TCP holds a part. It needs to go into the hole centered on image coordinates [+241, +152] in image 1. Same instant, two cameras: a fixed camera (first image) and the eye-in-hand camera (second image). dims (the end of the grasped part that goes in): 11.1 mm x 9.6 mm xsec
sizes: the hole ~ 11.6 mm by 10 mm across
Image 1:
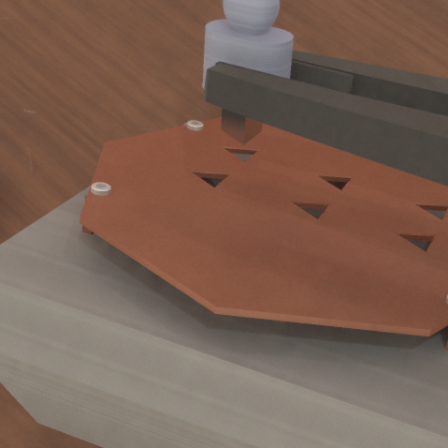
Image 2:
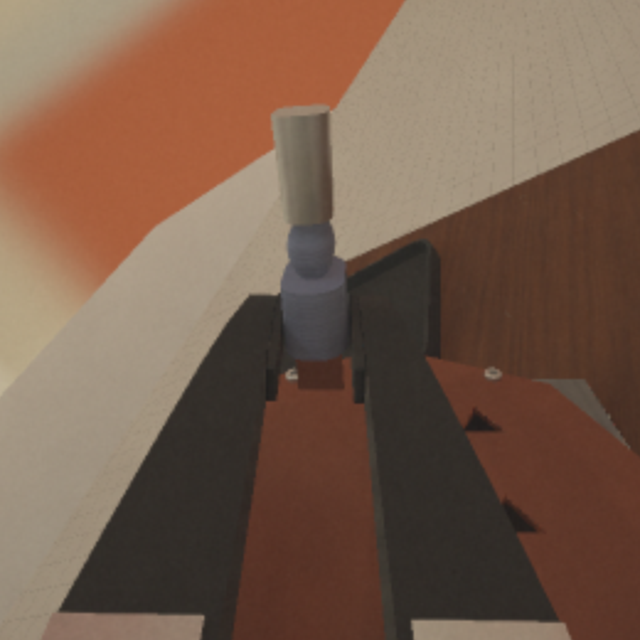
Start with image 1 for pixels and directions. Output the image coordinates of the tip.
[242, 135]
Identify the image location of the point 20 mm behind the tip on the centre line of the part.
[247, 65]
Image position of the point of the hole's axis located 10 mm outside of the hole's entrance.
[246, 123]
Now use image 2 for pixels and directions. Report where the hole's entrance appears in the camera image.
[480, 422]
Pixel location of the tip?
[322, 382]
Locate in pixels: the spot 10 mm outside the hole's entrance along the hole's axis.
[483, 392]
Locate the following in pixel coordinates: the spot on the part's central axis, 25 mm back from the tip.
[315, 289]
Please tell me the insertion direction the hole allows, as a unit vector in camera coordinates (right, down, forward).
[0.01, 0.94, 0.33]
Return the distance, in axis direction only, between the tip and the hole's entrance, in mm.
23.8
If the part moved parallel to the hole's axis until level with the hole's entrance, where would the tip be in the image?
[323, 460]
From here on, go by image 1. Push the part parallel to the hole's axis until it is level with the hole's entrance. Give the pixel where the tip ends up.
[229, 215]
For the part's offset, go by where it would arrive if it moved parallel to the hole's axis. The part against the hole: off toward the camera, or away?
toward the camera
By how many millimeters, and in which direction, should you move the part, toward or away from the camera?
46.0 mm away from the camera
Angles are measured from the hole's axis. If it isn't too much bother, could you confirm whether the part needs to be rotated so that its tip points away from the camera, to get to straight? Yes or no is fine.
No
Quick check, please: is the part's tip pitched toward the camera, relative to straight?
No
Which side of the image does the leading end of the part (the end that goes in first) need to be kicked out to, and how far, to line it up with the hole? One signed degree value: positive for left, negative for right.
5°
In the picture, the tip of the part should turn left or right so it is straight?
left
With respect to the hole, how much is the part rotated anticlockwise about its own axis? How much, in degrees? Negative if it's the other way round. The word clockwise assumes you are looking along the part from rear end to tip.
-4
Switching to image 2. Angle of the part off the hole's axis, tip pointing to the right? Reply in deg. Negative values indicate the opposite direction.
4
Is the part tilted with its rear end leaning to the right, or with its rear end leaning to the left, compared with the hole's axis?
Left
